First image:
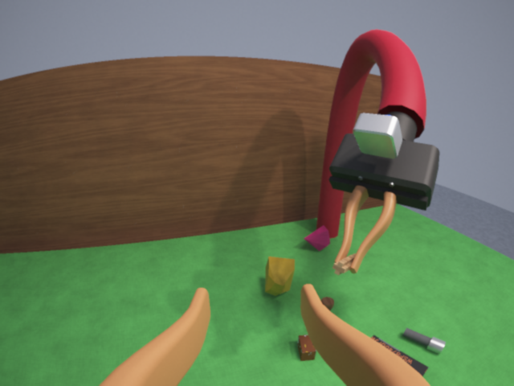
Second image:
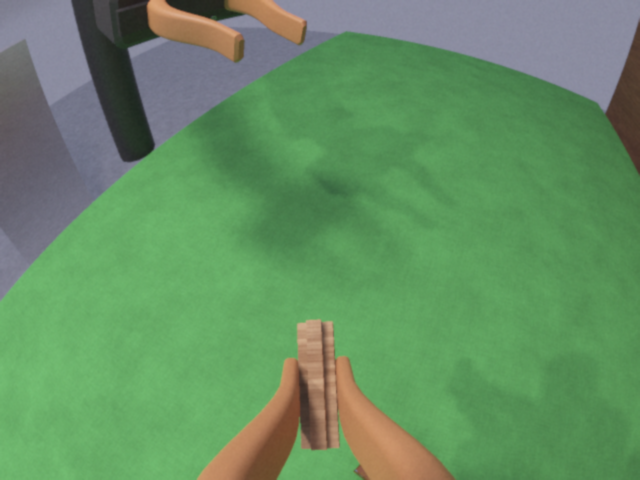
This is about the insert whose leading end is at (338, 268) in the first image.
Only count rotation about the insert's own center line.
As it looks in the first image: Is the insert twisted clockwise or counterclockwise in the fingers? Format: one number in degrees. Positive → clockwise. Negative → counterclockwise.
6
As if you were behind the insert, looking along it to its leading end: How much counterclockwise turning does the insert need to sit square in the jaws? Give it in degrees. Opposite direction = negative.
-6
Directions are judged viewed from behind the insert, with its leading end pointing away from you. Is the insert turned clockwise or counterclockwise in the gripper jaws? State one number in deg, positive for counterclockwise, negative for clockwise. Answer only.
6
